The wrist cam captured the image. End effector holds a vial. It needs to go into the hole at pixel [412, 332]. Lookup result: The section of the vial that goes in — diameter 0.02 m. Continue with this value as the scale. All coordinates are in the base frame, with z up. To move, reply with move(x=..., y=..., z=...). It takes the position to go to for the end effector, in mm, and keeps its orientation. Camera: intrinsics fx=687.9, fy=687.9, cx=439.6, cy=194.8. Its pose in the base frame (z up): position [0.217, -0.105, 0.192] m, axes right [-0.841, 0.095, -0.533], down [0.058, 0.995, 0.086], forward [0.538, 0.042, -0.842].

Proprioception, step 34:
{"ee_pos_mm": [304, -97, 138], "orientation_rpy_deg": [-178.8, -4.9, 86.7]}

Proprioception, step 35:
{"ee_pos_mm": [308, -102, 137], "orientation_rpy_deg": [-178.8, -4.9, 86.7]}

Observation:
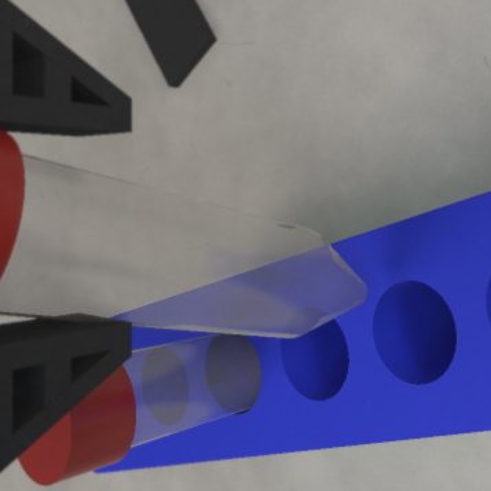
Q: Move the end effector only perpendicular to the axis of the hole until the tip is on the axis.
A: move(x=301, y=-93, z=138)
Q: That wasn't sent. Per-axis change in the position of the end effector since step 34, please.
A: [4, -5, -1]
